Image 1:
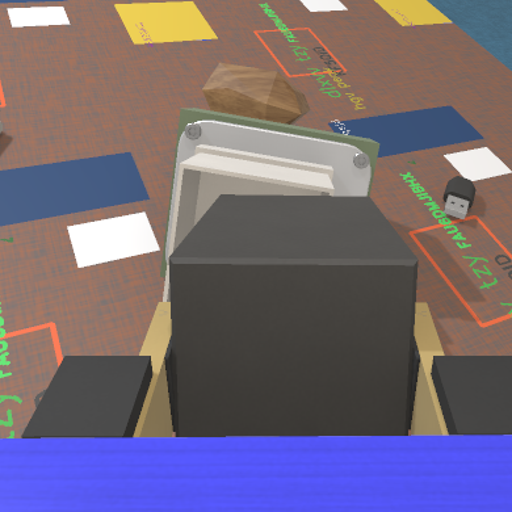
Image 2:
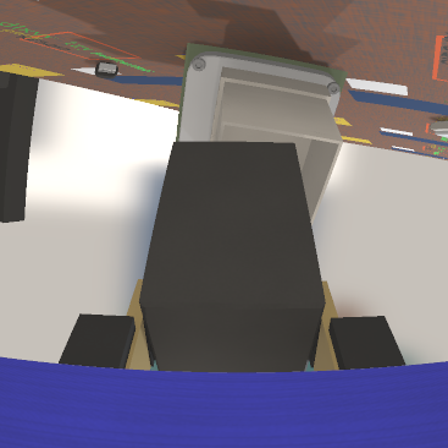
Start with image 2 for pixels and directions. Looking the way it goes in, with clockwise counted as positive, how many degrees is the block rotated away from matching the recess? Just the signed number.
-9
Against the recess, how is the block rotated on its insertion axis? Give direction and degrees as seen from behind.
Anticlockwise 9°
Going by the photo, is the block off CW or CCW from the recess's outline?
It's off 9° CCW.
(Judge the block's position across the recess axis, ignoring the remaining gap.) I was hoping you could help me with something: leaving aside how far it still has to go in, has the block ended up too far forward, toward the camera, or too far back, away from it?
forward
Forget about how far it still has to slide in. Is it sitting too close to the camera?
Yes
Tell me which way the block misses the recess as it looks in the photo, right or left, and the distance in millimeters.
Left, 16.0 millimeters
